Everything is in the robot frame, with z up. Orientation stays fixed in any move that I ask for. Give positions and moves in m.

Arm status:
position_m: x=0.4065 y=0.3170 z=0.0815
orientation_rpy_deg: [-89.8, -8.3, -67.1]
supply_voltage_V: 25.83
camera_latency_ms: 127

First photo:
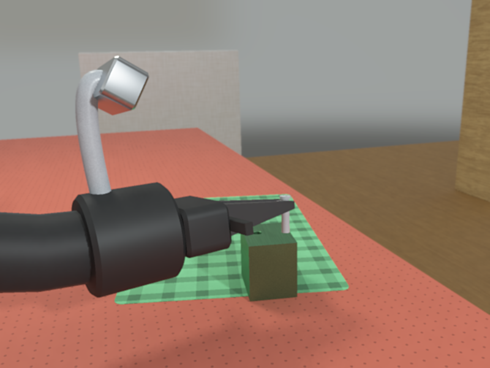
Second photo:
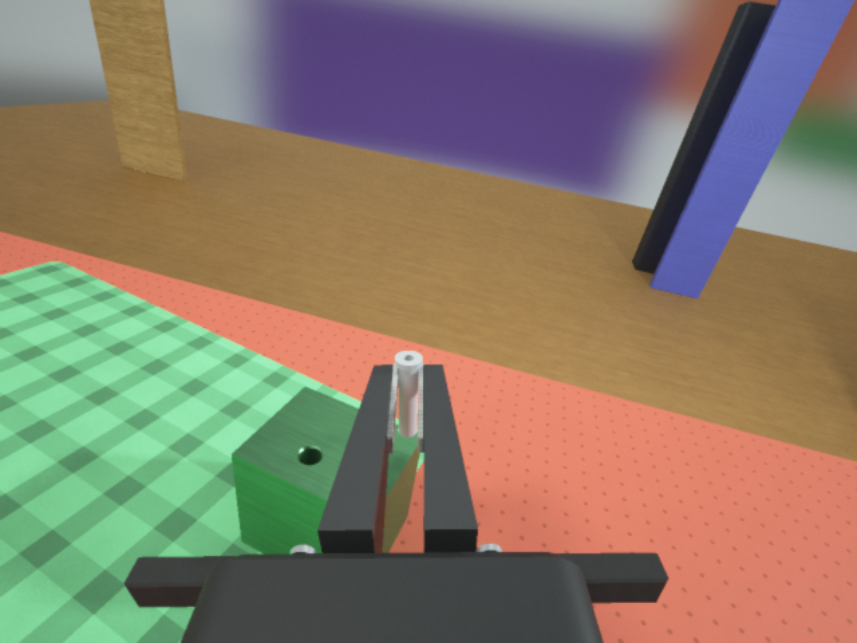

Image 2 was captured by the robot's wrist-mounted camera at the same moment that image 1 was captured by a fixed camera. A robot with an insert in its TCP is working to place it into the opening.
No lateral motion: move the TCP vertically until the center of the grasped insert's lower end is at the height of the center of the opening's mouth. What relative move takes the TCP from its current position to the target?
x=0.0000 y=0.0000 z=-0.0085

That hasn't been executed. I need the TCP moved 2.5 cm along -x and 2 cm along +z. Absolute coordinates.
x=0.3815 y=0.3170 z=0.1015

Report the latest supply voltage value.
25.83 V
